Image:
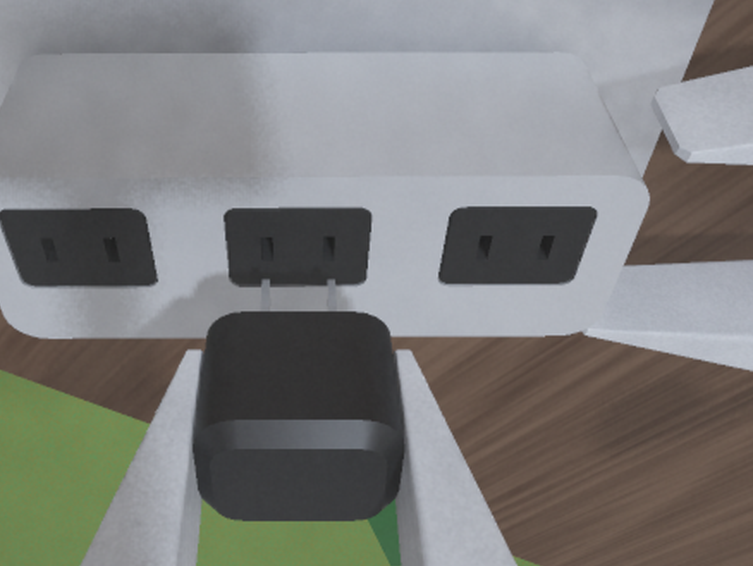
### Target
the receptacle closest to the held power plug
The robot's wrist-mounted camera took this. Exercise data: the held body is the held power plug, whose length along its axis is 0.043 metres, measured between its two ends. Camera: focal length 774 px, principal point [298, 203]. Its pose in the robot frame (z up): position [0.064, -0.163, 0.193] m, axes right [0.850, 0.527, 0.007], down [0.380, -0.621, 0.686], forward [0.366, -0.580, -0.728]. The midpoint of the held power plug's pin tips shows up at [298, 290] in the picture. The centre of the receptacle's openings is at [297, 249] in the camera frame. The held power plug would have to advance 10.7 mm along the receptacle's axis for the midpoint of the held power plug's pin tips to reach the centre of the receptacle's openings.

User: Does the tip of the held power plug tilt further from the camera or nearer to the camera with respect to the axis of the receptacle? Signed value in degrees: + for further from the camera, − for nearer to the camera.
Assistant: +6

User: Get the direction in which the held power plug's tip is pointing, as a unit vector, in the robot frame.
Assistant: [0.06, -0.08, -0.99]

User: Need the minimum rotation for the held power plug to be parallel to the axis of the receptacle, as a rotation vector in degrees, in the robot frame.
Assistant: [5, 3, 0]

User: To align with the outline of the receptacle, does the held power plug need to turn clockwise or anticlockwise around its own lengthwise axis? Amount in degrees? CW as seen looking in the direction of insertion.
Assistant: 0 degrees
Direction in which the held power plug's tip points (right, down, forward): [0.00, -0.61, 0.79]
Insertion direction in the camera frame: [-0.01, -0.69, 0.73]
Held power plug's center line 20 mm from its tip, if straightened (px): [299, 376]
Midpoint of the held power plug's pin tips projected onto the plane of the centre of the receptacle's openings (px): [298, 250]
